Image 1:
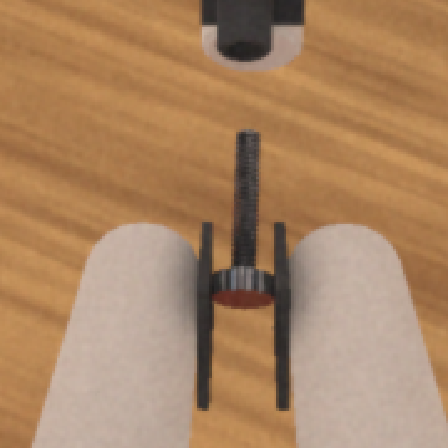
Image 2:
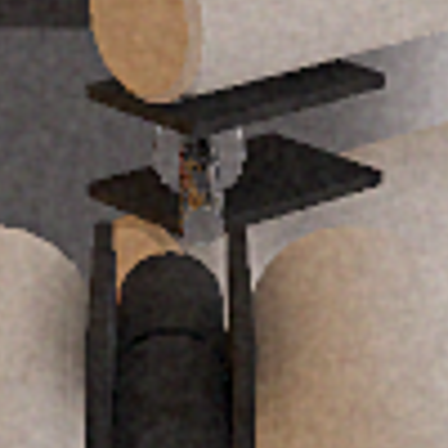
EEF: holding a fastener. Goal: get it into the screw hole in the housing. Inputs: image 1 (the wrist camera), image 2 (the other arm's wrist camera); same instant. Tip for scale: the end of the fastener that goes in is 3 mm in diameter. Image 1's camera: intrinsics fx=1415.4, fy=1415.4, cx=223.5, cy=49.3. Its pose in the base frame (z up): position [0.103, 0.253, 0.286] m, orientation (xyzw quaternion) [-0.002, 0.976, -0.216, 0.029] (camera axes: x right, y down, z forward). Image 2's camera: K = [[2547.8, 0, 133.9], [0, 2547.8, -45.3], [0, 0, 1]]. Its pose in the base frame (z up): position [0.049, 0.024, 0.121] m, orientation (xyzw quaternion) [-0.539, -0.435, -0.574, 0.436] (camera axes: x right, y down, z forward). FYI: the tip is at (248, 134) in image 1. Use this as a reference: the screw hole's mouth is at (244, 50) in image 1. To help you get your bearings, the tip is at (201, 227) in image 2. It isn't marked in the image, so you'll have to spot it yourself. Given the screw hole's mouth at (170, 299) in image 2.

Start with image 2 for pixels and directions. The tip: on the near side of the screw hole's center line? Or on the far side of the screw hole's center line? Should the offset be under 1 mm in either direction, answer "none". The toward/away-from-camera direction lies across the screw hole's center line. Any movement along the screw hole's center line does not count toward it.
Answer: none
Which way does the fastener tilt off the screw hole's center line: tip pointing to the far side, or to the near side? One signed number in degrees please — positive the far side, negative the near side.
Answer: -1
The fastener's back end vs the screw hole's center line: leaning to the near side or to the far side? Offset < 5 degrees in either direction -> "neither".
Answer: neither
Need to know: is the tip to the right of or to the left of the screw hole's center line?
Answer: Right
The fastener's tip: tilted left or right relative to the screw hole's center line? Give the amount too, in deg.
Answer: 0 degrees
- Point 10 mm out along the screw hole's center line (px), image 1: (243, 125)
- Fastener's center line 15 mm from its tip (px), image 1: (244, 257)
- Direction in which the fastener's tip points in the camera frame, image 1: [0.04, -0.89, 0.46]
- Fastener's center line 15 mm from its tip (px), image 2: (199, 163)
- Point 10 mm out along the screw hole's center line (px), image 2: (170, 245)
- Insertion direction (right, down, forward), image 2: [-0.01, 0.24, -0.97]
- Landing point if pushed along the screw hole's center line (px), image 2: (203, 290)
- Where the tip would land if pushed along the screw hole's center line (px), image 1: (249, 42)
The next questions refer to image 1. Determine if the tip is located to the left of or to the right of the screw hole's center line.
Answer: Right
